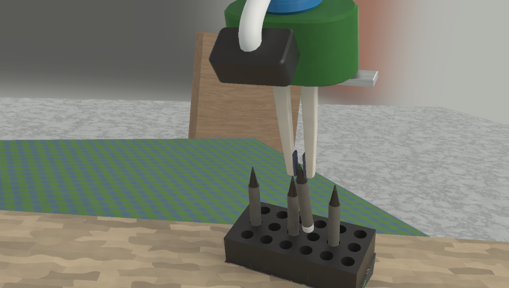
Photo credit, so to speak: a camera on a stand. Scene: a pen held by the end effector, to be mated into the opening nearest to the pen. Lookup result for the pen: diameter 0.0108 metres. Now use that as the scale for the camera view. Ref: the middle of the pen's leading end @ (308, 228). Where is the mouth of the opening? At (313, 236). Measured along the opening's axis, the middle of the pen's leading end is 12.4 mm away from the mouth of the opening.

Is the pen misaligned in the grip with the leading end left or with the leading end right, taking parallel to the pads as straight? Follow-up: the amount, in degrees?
3° left

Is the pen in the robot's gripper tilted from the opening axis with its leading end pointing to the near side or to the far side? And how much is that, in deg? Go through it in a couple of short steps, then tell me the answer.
If it were straight, the pen would be seen about 50° from end-on
It's seen about 35° from end-on
Its rear end leans 50 - 35 = 15° to the near side, so its leading end points to the far side
Answer: 15° to the far side

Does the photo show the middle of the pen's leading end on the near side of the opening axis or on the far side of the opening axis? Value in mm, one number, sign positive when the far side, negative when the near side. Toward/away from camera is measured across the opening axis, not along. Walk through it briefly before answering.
Leading end at (308, 228), opening at (313, 236)
Gap along the axis ≈ 12.4 mm
Pushed straight in, it lands at (308, 238)
Its miss has a component of 2.1 px to the near side
Scale that way ≈ 0.7 px/mm
Offset = 2.1 / 0.7 = 3.0 mm
Answer: -3.0

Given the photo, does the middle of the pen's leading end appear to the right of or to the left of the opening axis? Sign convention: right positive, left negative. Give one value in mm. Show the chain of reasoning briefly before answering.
Leading end at (308, 228), opening at (313, 236)
Gap along the axis ≈ 12.4 mm
Pushed straight in, it lands at (308, 238)
Its miss has a component of 4.9 px left
Scale that way ≈ 1.06 px/mm
Offset = 4.9 / 1.06 = 4.6 mm
Answer: -4.6
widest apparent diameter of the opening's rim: 13 px
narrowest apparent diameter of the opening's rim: 9 px
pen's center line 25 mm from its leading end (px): (306, 212)
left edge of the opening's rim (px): (306, 236)
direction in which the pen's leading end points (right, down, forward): [0.15, 0.68, 0.72]
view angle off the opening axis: 49°
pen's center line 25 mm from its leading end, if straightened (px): (308, 207)
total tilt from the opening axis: 16°
